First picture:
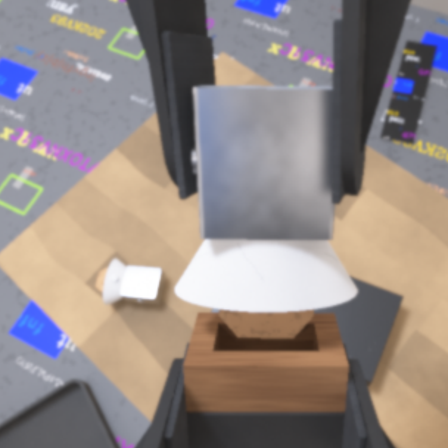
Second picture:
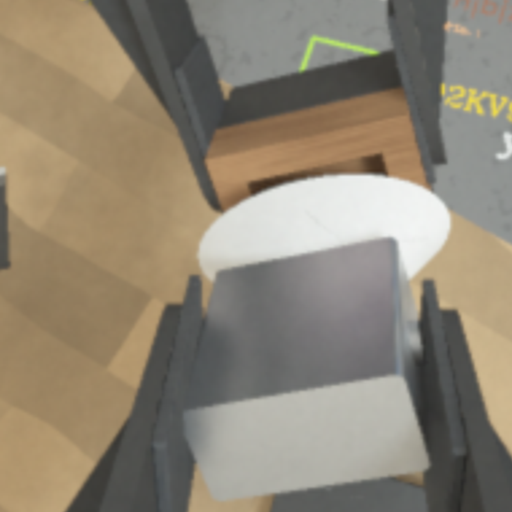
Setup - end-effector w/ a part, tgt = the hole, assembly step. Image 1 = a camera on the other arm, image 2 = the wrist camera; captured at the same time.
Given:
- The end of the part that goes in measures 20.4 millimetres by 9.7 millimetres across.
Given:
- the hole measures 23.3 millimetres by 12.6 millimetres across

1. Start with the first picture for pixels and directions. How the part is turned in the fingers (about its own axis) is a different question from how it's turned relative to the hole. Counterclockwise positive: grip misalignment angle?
+16°
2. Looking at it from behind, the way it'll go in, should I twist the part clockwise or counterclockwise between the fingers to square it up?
clockwise
